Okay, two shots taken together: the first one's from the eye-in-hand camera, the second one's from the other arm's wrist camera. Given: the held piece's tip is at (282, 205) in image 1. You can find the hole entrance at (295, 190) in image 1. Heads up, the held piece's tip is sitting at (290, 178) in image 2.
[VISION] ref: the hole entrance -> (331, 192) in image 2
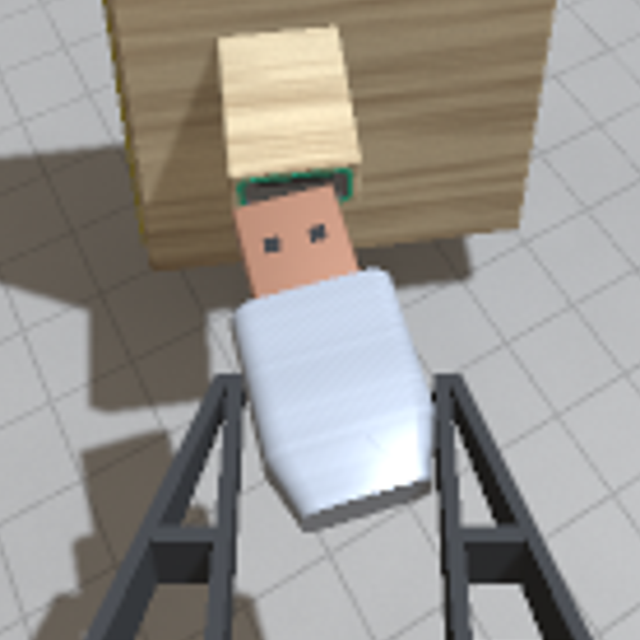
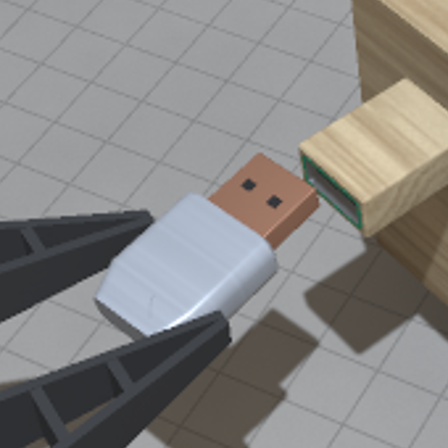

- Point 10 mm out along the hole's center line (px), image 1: (305, 262)
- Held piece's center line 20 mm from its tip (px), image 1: (329, 370)
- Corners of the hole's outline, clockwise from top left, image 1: (243, 183), (347, 171), (346, 197), (245, 209)
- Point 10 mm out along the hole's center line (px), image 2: (280, 225)
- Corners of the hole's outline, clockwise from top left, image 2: (304, 158), (356, 203), (359, 226), (308, 180)
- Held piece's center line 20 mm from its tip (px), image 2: (196, 265)
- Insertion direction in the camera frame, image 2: [0.74, -0.54, 0.39]
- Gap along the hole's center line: 6 mm
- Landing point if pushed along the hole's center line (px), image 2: (320, 159)
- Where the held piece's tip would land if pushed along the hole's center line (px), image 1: (277, 164)

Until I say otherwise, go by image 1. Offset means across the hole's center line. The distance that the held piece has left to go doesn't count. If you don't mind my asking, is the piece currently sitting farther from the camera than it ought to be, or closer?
closer

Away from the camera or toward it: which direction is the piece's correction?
Away from the camera.

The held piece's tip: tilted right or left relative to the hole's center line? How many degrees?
8.3 degrees left

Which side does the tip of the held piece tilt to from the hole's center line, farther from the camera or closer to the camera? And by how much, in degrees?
5.3 degrees closer

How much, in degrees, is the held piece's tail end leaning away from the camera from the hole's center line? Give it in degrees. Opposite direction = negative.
5.3

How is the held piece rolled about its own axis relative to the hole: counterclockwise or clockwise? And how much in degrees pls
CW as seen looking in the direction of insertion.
0.0 degrees
